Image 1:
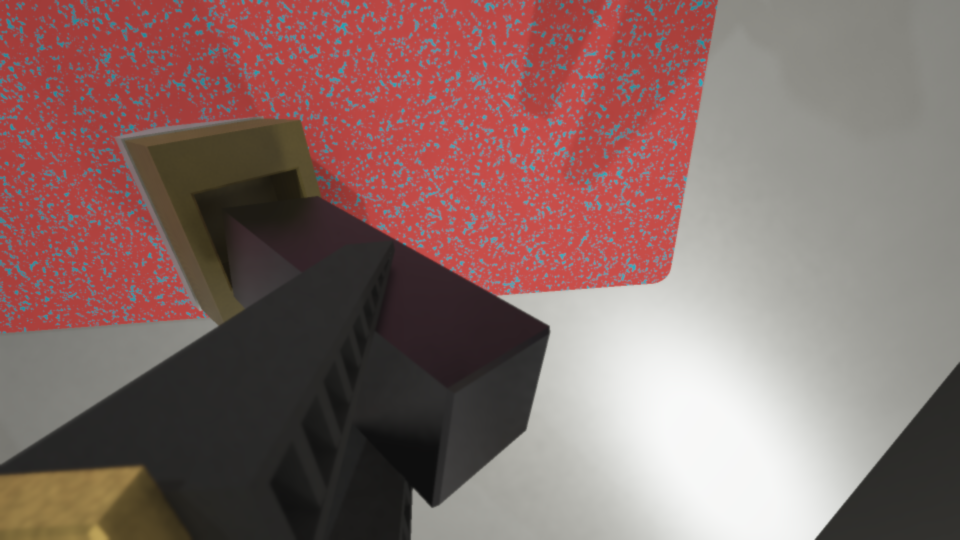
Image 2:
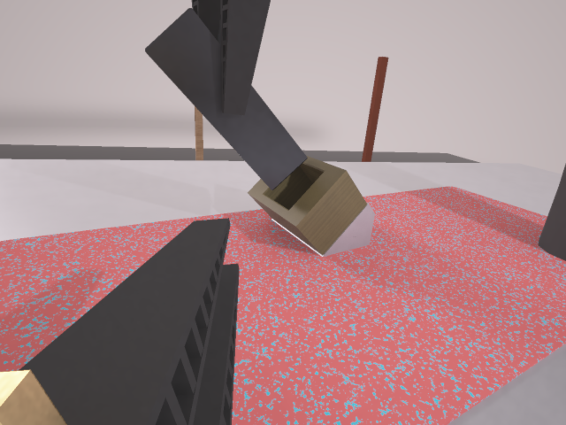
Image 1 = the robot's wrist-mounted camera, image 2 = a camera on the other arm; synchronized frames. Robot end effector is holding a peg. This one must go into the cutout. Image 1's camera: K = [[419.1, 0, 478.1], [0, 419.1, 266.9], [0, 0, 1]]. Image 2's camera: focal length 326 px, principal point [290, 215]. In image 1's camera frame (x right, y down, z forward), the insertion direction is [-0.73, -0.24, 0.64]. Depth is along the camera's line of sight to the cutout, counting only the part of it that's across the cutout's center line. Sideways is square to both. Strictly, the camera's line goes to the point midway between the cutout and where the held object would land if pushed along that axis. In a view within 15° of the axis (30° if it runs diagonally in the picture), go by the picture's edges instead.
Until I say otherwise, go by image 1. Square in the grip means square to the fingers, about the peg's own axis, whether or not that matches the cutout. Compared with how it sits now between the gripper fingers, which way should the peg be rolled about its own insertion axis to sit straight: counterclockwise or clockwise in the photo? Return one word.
counterclockwise
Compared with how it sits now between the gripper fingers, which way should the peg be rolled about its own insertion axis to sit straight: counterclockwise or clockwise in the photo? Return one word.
counterclockwise
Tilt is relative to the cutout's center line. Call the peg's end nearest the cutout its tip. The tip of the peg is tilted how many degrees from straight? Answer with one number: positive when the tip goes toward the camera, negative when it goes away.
+5.8°
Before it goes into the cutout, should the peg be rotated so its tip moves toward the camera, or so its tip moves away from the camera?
It should be rotated so its tip moves away from the camera.
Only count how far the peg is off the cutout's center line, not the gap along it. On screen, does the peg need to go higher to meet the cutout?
Yes
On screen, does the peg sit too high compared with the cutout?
No
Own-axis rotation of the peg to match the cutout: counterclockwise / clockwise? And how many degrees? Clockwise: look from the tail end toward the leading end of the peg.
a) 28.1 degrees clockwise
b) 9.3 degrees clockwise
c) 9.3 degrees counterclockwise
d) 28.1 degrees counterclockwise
c
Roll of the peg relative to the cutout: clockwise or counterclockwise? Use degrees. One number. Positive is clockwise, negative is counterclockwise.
9.3
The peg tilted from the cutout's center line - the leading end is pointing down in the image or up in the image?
up
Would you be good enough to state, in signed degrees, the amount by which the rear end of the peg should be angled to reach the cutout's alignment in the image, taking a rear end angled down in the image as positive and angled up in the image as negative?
-6.7°
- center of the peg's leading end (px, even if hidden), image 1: [275, 243]
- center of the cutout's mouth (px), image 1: [265, 227]
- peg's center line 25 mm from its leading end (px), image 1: [304, 266]
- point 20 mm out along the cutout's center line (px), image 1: [284, 236]
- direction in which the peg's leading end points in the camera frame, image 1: [-0.73, -0.38, 0.57]
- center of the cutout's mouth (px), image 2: [292, 183]
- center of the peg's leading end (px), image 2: [283, 169]
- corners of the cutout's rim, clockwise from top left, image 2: [295, 159], [323, 171], [288, 209], [263, 193]
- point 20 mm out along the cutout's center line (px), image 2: [279, 167]
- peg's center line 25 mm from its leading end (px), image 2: [264, 147]
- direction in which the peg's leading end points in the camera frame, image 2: [0.59, 0.64, 0.50]
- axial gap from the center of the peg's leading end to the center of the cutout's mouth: 13.8 mm
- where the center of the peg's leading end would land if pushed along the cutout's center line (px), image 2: [291, 179]
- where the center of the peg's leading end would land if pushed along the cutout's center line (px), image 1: [262, 237]
